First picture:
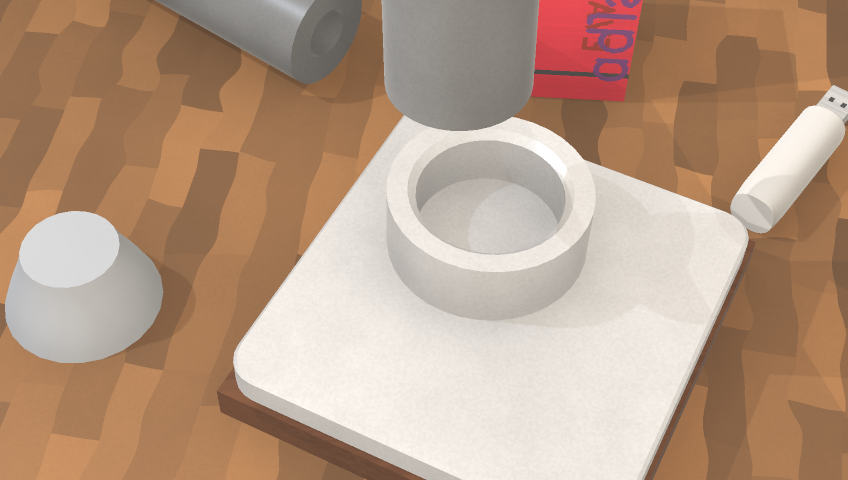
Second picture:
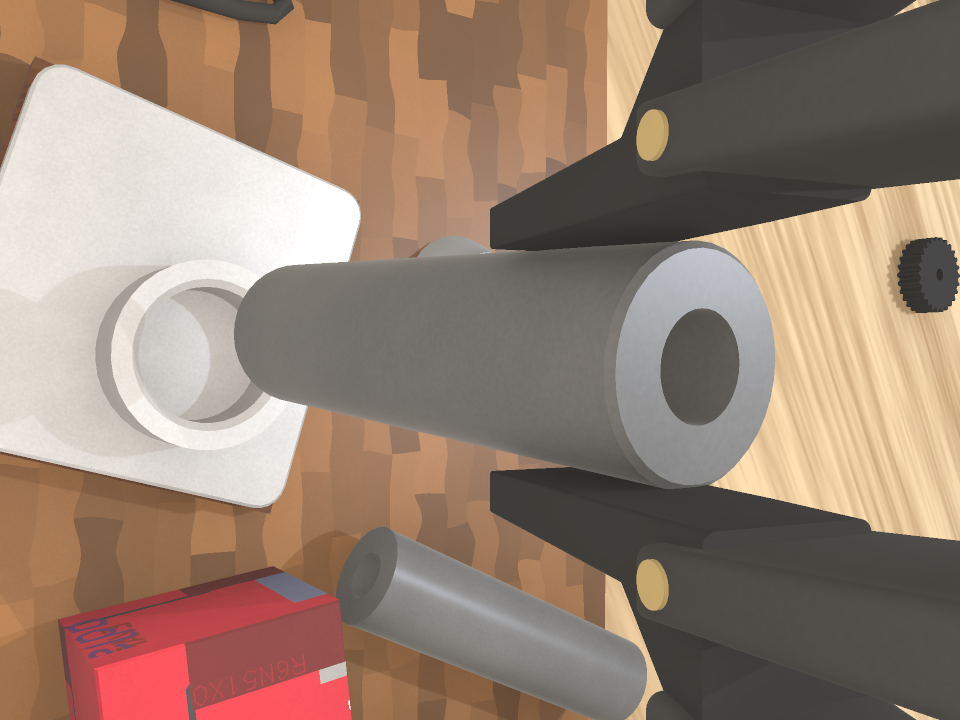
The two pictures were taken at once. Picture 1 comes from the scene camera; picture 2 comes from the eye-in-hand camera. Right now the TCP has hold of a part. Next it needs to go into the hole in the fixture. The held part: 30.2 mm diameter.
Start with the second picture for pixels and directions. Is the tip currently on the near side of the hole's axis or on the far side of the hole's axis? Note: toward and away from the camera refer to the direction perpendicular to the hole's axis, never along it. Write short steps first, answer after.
The second picture: tip at [300, 333], hole at [211, 354]
The first picture: tip at [458, 80], hole at [490, 189]
Let g be the gap along the axis, d the offset away from the second picture's camera, and s the offset downward in the second picture
s ≈ -4.1 mm
In the second picture it looks 18.8 mm out along the axis: 0.3 g + 0.95 d + 0.03 s = 18.8
In the first picture it looks 21.4 mm out along the axis: 0.66 g + 0.02 d + 0.75 s = 21.4
Solving: g = 36.8 mm, d = 8.3 mm
Final answer: Far side

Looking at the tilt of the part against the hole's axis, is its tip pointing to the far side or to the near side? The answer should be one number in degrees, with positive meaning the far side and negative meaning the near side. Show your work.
Tip at [300, 333]
50 mm back along its center line: [421, 343]
If it were straight, that would be at [413, 326]
The difference has a component of 7.5 px to the far side
At about 4.96 px/mm, that's 7.5 / 4.96 = 1.5 mm
Its tail end leans asin(1.5 / 50) = 2° that way, so its tip points to the near side
Final answer: -2
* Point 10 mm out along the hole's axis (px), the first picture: [493, 159]
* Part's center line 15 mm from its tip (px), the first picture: [459, 21]
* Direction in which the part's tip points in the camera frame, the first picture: [0.01, 0.68, 0.73]
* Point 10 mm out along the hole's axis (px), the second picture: [224, 354]
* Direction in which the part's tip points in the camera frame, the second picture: [-0.58, -0.06, 0.81]
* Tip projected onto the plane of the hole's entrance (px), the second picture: [243, 337]
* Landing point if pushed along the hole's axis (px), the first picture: [452, 199]
